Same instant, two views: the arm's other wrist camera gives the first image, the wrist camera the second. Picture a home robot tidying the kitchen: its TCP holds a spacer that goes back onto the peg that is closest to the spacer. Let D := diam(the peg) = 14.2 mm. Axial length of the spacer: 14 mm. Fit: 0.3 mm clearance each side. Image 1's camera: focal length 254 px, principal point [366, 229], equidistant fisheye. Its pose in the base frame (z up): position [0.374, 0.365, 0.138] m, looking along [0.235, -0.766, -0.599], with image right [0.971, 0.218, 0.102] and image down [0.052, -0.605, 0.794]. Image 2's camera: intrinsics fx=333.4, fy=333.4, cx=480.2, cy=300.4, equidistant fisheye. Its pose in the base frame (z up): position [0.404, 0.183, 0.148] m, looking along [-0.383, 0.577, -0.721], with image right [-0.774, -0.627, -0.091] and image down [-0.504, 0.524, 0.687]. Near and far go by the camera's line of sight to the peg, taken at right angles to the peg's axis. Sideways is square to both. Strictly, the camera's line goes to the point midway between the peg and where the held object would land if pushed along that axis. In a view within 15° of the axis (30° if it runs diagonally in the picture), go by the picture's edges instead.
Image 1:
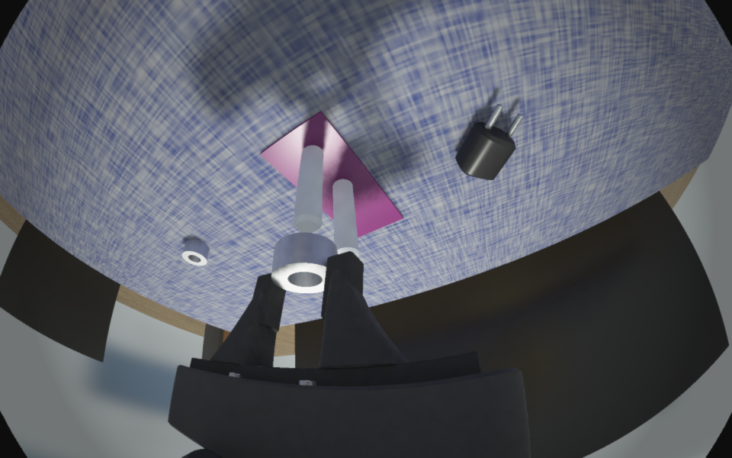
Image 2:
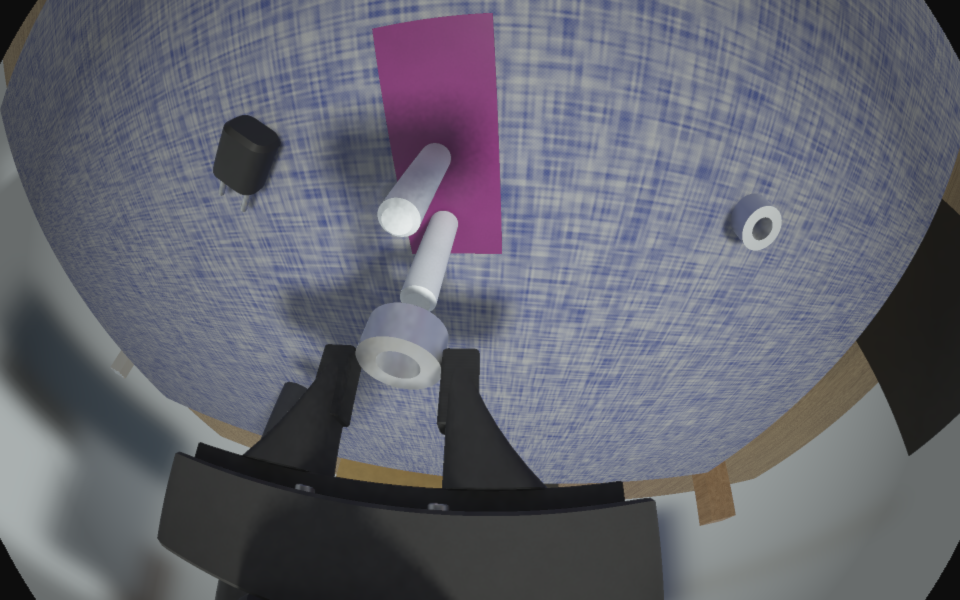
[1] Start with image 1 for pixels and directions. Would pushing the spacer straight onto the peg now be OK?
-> Yes. It's lined up and straight, so push it straight on.
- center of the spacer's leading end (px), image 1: [305, 251]
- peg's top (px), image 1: [307, 226]
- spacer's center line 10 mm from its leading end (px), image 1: [305, 270]
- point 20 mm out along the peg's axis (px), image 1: [305, 263]
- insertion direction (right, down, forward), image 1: [-0.10, -0.79, 0.60]
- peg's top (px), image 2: [416, 303]
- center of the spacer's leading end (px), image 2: [408, 331]
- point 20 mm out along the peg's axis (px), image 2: [403, 345]
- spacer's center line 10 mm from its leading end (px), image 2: [400, 354]
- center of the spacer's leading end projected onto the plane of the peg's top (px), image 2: [416, 304]
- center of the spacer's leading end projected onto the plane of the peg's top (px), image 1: [306, 226]
